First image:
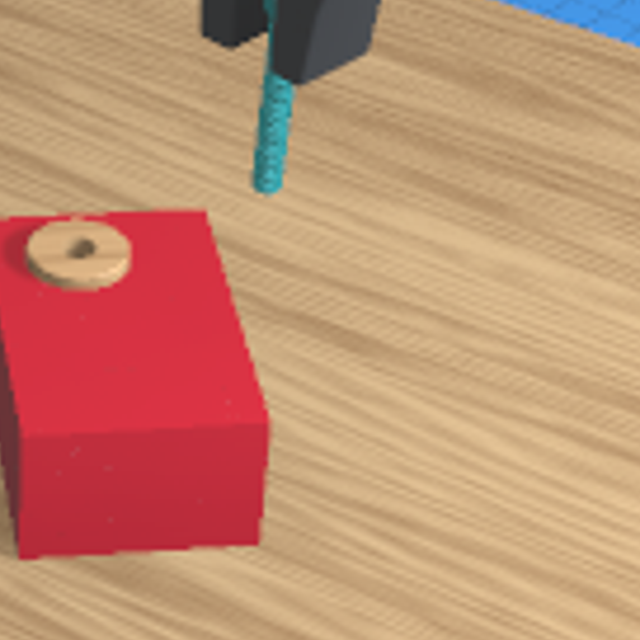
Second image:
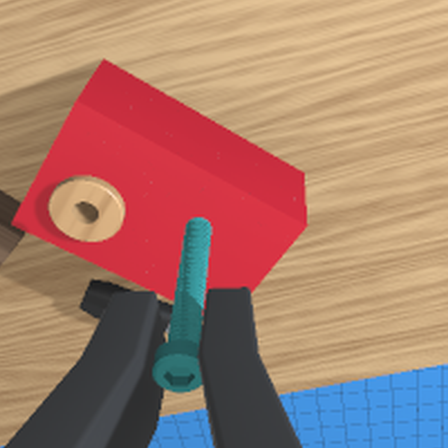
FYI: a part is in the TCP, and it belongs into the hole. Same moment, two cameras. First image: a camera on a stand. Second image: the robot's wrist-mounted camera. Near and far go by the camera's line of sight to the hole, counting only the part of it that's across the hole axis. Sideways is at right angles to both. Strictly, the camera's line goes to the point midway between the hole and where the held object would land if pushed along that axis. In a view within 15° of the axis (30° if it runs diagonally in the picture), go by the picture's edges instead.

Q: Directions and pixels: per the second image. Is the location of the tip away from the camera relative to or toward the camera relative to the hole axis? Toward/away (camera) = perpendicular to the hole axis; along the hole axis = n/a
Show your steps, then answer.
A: The second image: tip at (198, 227), hole at (85, 212)
The first image: tip at (266, 186), hole at (78, 247)
Let g be the gap along the axis, d the offset away from the second image's camera, and s the offset to the right in the second image
s ≈ 27.3 mm
In the second image it looks -6.8 mm out along the axis: 0.62 g + 0.78 d - 0.1 s = -6.8
In the first image it looks 12.9 mm out along the axis: 0.82 g - 0.2 d - 0.53 s = 12.9
Solving: g = 26.9 mm, d = -26.6 mm
Final answer: toward
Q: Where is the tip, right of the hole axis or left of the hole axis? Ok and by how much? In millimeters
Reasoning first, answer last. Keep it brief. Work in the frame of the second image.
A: Tip at (198, 227), hole at (85, 212)
Gap along the axis ≈ 26.7 mm
Pushed straight in, it lands at (209, 167)
Its miss has a component of 103.4 px right
Scale that way ≈ 3.78 px/mm
Offset = 103.4 / 3.78 = 27.4 mm
Final answer: 27.4 mm right
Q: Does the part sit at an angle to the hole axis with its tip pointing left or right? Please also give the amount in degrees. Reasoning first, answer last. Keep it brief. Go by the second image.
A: Tip at (198, 227)
30 mm back along its center line: (186, 320)
If it were straight, that would be at (180, 321)
The difference has a component of 5.2 px right
At about 5.34 px/mm, that's 5.2 / 5.34 = 1.0 mm
Its back end leans asin(1.0 / 30) = 2° that way, so its tip points left
Final answer: 2° left
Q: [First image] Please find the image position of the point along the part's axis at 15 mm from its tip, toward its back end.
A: (274, 118)
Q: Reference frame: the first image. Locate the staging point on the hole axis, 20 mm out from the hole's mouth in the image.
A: (82, 161)
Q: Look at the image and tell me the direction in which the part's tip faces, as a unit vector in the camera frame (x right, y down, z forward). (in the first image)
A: [-0.05, 0.78, 0.62]
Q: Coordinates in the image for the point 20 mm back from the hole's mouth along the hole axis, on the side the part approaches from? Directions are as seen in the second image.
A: (64, 258)
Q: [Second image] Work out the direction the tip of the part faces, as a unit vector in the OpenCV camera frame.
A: [-0.02, -0.52, 0.85]
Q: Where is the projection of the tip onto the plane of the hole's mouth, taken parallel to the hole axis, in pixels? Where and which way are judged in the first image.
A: (255, 302)
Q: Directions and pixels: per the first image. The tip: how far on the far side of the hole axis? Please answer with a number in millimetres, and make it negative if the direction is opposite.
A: -14.8
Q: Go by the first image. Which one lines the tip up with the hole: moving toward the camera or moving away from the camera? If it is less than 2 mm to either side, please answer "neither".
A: away
